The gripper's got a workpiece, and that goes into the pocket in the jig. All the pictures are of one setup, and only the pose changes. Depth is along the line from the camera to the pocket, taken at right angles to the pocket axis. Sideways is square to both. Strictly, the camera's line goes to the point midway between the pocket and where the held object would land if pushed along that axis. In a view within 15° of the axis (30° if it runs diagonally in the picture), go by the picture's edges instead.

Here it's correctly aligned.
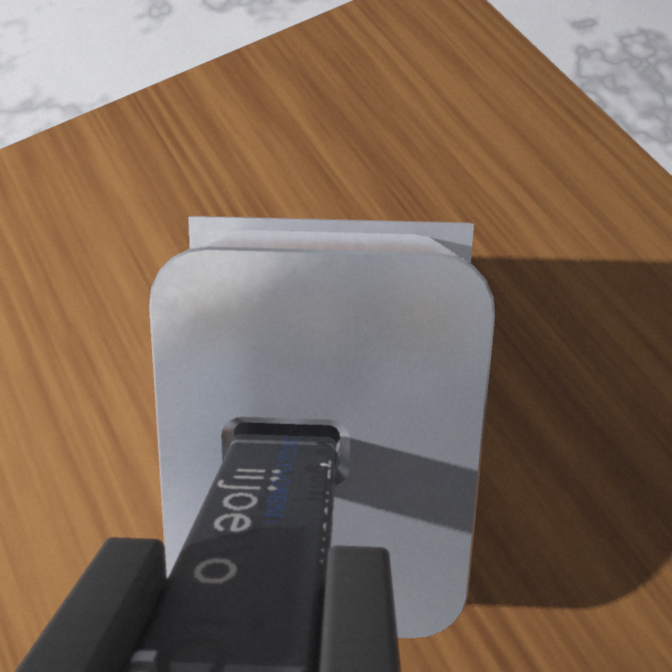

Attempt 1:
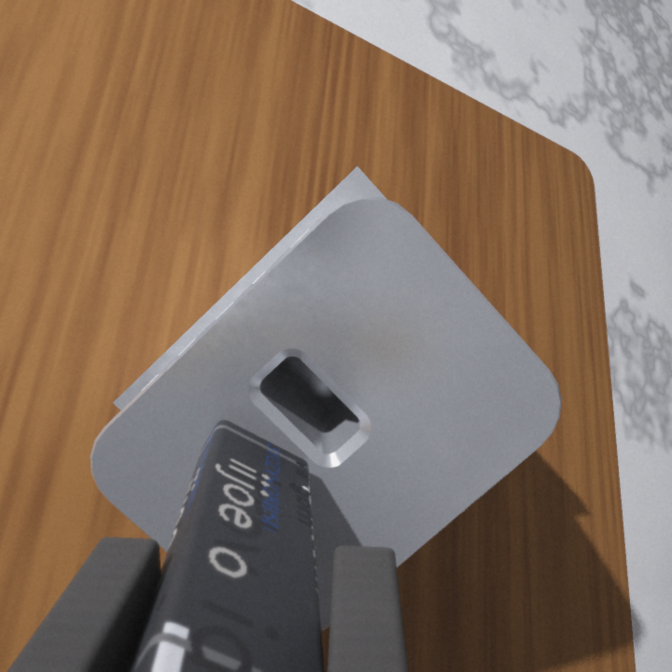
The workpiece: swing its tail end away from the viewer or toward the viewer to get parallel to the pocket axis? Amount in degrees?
toward, 2°

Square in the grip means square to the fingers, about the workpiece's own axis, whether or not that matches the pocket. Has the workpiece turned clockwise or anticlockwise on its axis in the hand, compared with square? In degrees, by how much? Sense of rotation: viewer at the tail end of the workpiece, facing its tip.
clockwise, 30°

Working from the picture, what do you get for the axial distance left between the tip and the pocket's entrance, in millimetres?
3.9 mm

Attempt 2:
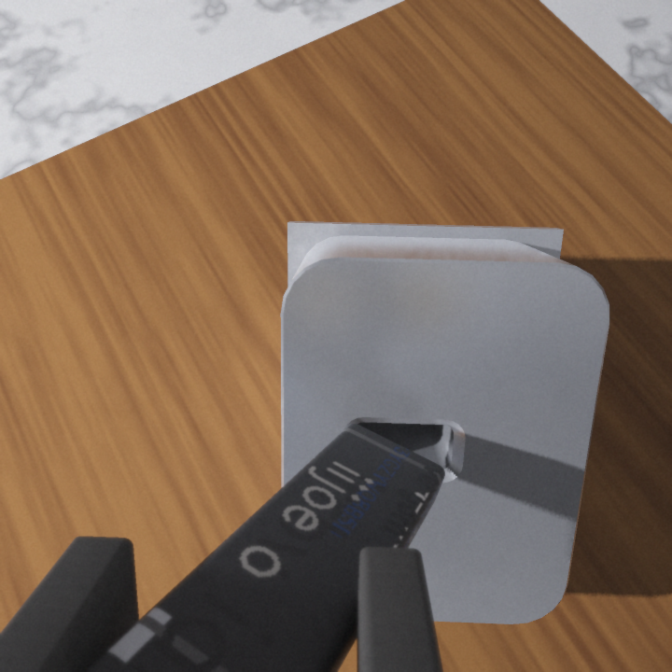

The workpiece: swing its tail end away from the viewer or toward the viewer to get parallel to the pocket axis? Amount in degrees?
away, 4°

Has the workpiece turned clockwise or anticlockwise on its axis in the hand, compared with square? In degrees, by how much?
clockwise, 15°

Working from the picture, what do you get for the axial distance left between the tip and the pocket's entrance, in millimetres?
11.8 mm

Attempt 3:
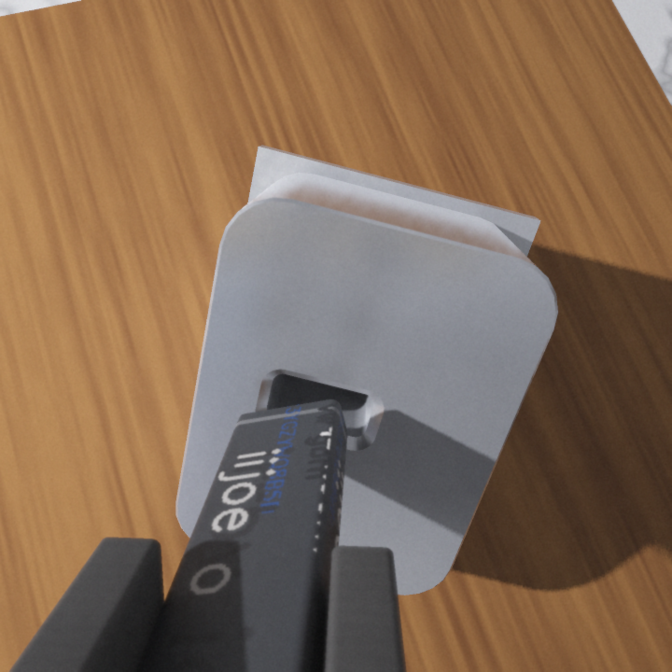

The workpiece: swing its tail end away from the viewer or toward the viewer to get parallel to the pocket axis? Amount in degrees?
toward, 2°

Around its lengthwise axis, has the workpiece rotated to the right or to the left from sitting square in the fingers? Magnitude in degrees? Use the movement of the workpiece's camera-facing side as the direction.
left, 14°

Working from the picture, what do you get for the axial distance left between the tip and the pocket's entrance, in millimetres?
7.5 mm

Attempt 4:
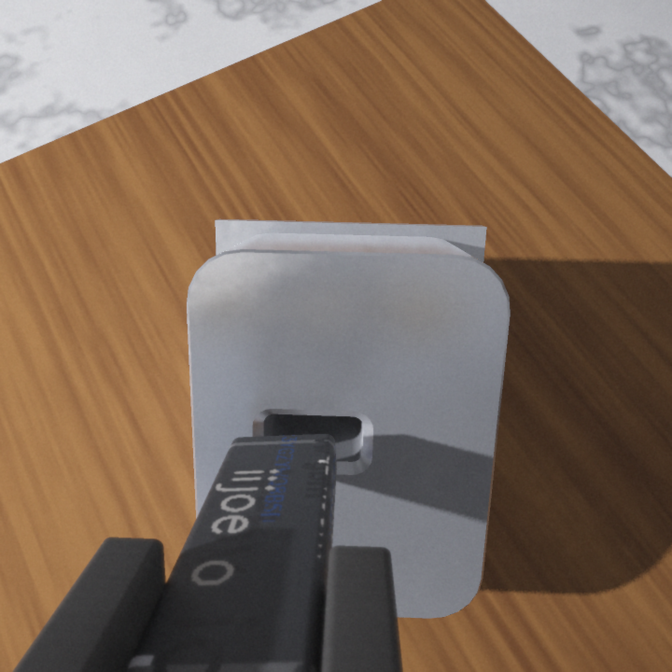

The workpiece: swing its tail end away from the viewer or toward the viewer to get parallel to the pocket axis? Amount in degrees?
0°

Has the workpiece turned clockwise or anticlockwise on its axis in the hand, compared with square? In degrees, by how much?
anticlockwise, 4°

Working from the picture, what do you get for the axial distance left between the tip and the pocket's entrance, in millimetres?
9.2 mm

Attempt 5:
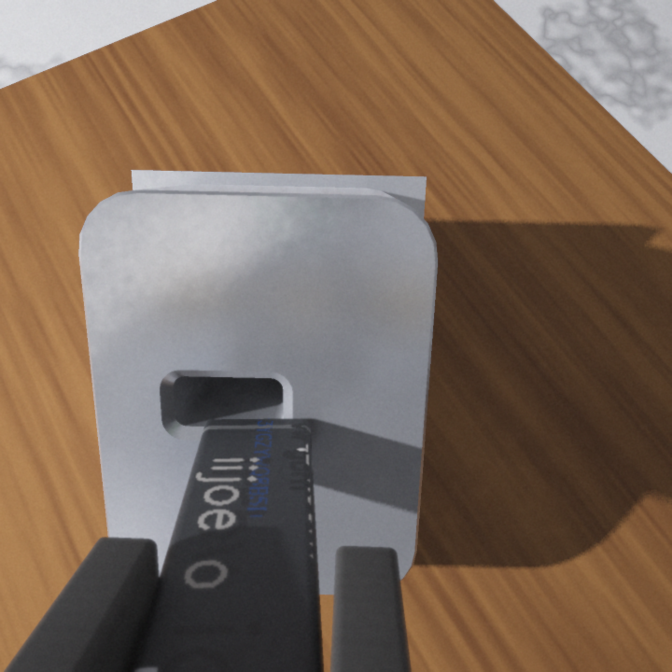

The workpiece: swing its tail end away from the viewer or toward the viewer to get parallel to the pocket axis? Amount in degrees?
toward, 2°

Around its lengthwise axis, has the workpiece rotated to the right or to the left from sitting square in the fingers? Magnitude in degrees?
0°

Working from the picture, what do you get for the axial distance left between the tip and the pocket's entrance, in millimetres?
1.4 mm

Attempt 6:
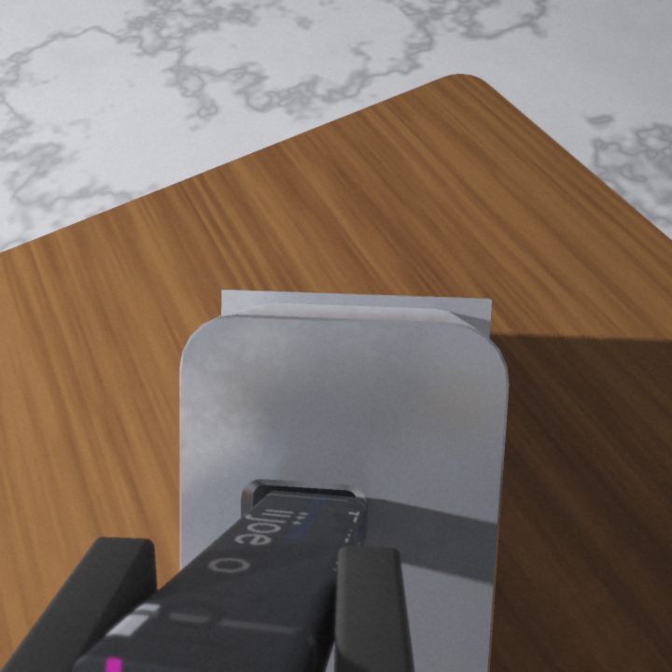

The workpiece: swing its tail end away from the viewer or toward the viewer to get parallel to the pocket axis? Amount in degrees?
away, 7°

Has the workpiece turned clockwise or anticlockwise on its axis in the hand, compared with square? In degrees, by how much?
clockwise, 1°

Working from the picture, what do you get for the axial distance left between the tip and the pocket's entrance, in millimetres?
2.5 mm

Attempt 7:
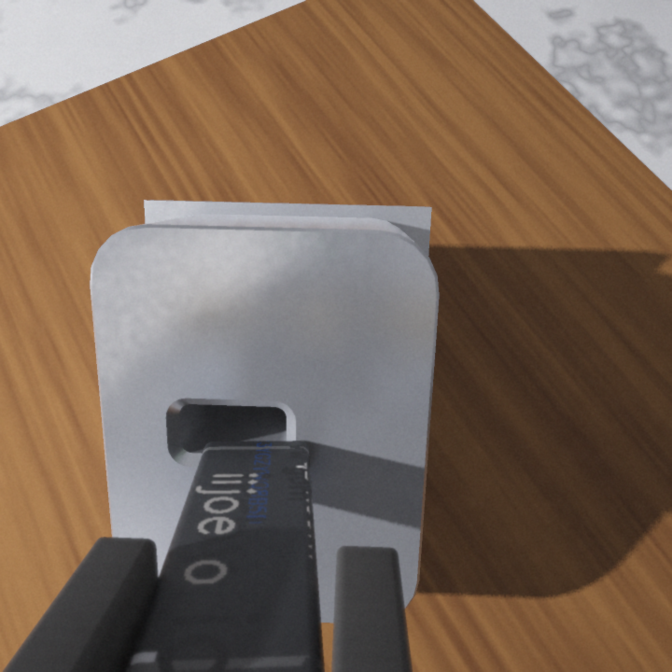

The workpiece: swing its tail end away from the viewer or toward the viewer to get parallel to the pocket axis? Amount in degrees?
away, 4°

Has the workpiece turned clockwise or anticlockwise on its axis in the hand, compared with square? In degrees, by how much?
0°

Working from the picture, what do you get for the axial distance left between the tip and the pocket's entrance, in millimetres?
1.5 mm
